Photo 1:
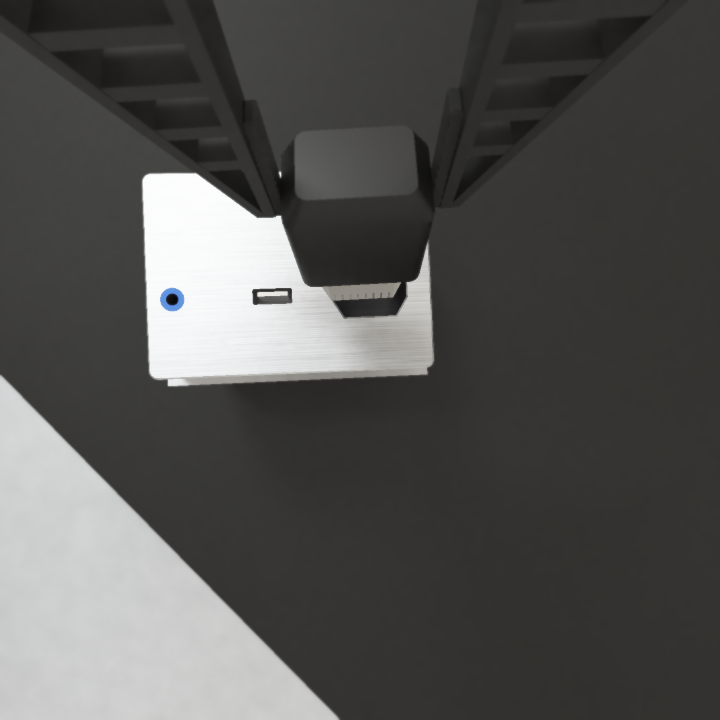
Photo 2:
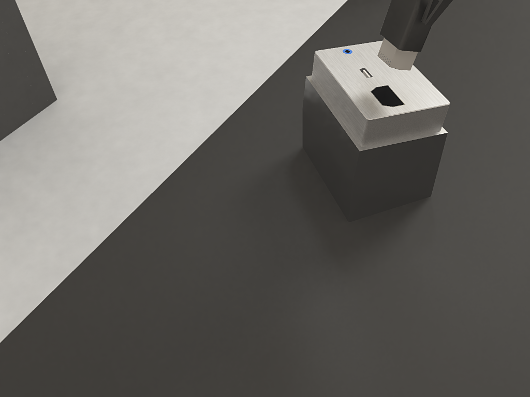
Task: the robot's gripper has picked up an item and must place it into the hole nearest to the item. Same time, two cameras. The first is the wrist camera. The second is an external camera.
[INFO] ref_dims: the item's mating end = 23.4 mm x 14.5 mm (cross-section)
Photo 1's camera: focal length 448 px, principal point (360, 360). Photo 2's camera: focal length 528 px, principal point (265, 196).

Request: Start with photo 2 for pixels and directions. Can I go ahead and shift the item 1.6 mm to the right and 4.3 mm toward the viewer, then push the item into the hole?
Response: No. Swing the item's back end 8 degrees to the left and 11 degrees toward the viewer, pivoting on its tip. Then make that move, and slide it straight in.
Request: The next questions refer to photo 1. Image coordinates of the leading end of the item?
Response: (360, 274)
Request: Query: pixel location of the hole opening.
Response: (369, 293)
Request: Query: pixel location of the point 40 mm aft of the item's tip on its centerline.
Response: (356, 182)
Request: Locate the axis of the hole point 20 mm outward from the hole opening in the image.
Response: (375, 281)
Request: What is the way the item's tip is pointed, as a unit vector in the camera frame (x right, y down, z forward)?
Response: [0.02, 0.23, 0.97]
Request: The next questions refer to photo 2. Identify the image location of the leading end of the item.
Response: (392, 62)
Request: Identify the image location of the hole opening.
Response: (386, 96)
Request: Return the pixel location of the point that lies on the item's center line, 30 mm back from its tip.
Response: (409, 18)
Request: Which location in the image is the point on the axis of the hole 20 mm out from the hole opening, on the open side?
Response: (392, 71)
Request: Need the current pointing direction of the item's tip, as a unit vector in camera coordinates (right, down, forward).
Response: [-0.22, 0.78, 0.59]
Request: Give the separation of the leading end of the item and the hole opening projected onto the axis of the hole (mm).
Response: 24.4 mm
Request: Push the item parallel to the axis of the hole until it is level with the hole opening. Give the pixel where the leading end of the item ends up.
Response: (384, 92)
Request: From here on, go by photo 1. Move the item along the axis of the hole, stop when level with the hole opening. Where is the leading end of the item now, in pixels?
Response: (355, 289)
